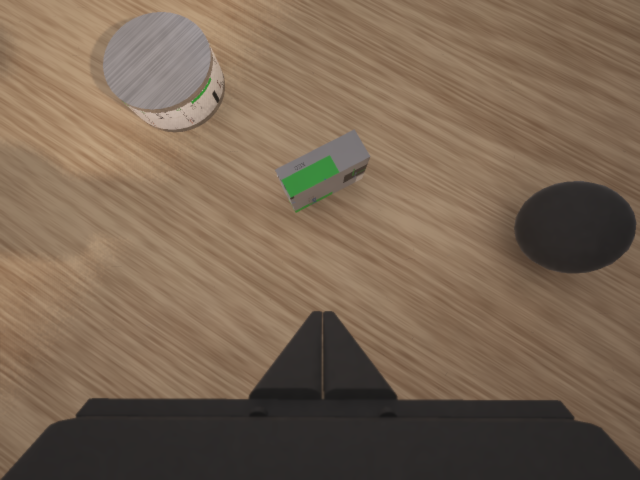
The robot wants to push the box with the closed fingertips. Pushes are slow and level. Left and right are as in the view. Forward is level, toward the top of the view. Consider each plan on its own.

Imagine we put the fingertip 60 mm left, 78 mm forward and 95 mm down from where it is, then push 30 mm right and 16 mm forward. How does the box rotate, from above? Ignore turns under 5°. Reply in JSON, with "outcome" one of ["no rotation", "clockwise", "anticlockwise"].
{"outcome": "no rotation"}

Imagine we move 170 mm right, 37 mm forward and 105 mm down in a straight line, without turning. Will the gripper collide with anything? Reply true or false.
true

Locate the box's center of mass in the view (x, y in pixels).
(322, 174)

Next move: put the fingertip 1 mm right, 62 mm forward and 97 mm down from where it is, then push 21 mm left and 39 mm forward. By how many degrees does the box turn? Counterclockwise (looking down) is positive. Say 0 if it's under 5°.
-40

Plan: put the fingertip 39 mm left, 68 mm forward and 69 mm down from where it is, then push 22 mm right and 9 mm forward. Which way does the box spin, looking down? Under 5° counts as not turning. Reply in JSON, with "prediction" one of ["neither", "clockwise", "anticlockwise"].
{"prediction": "anticlockwise"}

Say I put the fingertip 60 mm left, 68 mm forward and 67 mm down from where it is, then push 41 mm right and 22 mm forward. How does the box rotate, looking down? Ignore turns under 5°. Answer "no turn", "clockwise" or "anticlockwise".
no turn

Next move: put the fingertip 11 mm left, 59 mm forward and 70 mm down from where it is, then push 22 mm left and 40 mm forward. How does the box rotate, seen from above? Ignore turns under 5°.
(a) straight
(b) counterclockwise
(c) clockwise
c

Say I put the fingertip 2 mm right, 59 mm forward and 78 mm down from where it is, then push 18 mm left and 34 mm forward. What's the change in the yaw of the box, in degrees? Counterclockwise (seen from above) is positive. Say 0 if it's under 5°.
-25

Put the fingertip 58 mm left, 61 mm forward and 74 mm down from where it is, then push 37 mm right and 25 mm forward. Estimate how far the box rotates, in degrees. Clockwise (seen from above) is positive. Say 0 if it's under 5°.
0
